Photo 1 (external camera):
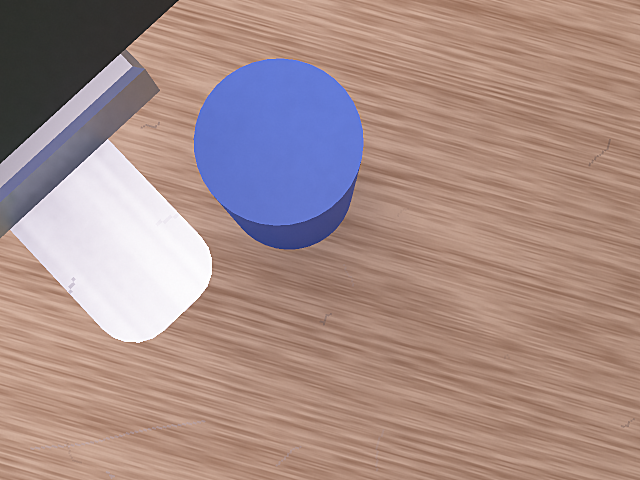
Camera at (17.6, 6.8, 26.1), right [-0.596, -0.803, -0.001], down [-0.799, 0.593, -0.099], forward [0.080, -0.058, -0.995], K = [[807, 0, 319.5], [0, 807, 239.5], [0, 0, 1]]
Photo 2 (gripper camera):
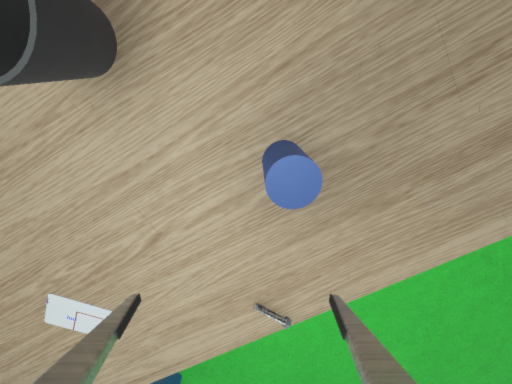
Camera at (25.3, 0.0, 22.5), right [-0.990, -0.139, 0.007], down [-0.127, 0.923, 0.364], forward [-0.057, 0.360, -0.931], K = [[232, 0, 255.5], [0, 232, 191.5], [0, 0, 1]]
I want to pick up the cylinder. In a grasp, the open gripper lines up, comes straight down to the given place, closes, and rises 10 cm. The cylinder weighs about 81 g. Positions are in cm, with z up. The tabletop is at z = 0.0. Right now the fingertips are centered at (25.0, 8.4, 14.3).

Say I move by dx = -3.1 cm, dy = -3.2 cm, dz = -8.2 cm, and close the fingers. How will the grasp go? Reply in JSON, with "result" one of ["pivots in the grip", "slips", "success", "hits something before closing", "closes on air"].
{"result": "success"}

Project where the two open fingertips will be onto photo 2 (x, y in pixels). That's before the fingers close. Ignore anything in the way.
(231, 182) and (347, 183)
